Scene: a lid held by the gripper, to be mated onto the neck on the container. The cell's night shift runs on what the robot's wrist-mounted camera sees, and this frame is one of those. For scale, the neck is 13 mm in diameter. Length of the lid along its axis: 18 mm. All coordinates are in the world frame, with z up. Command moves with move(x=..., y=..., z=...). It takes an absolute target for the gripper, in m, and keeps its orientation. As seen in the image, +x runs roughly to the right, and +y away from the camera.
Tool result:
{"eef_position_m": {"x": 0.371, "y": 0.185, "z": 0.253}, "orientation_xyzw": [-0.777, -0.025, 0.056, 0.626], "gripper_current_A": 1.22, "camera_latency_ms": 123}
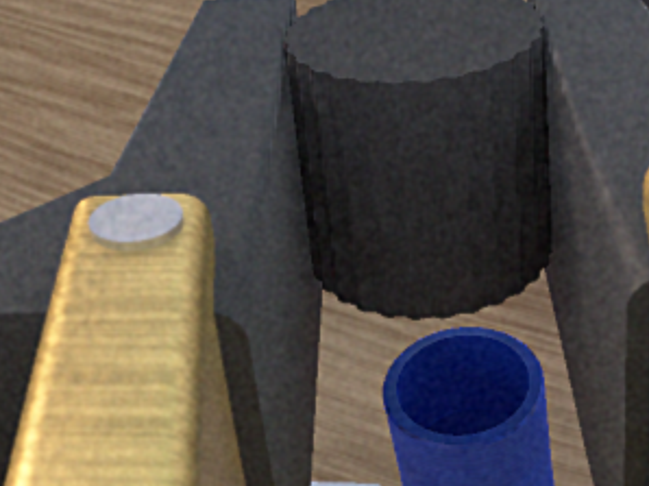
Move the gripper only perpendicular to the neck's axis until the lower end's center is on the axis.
move(x=0.372, y=0.184, z=0.253)
